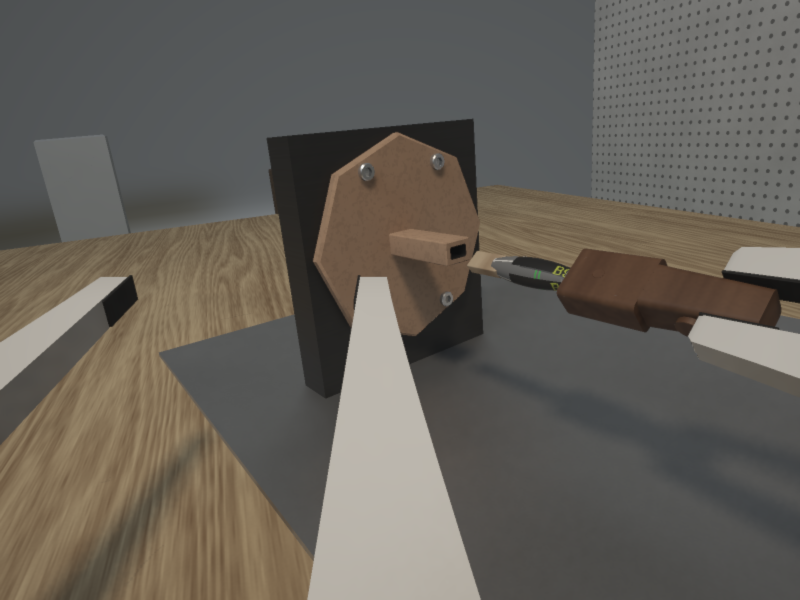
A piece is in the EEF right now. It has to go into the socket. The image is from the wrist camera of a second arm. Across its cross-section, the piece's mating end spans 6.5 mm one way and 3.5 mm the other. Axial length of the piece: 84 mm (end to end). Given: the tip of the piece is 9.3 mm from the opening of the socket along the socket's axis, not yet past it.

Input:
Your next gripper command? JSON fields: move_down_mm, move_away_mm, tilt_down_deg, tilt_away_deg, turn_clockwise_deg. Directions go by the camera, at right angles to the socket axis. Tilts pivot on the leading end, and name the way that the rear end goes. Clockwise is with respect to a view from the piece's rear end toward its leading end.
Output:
{"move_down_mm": -2.2, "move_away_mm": 1.1, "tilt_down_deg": 0, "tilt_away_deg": 0, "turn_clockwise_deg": 38}
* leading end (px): (474,261)
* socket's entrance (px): (458,251)
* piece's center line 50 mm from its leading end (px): (615,288)
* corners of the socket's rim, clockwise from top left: (449,247), (465,243), (466,255), (450,260)
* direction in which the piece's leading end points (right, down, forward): [-0.61, -0.19, 0.77]
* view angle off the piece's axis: 46°
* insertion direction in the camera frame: [-0.61, -0.19, 0.77]
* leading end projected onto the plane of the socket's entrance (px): (454,257)
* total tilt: 0°
